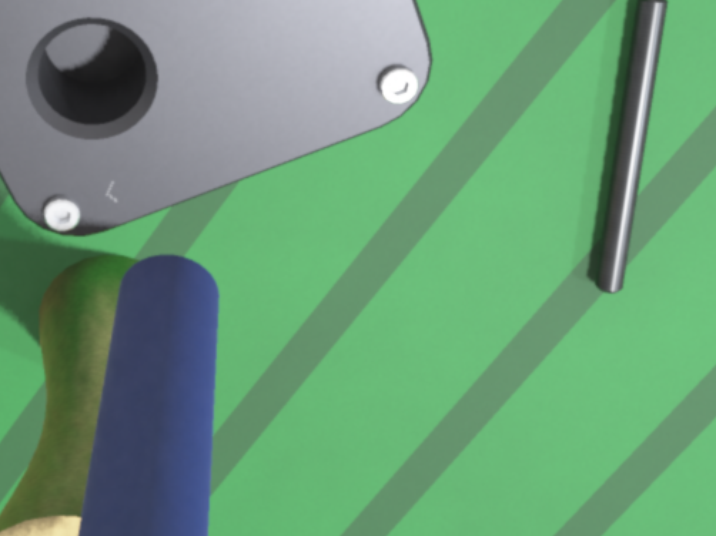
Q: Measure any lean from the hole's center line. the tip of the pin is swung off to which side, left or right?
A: right
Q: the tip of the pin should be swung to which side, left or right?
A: left
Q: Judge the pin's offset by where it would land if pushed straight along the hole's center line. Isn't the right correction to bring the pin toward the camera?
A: Yes
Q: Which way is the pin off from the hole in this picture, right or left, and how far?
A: Right, 9 mm
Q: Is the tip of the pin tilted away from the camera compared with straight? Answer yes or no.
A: no
